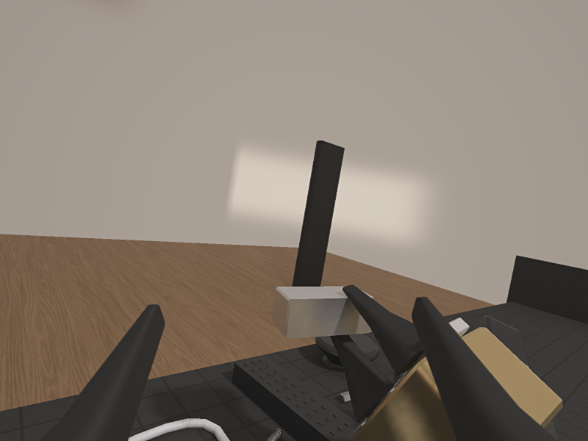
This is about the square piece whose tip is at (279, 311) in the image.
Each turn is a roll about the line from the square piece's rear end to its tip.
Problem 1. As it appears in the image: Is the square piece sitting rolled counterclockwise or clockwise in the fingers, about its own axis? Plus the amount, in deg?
Counterclockwise, 31°

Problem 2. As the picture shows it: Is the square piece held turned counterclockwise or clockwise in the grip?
Counterclockwise

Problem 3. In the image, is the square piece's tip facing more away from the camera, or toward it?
Toward

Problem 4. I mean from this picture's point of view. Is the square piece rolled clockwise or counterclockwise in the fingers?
Counterclockwise

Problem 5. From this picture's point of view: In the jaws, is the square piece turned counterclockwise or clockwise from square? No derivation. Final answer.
Counterclockwise
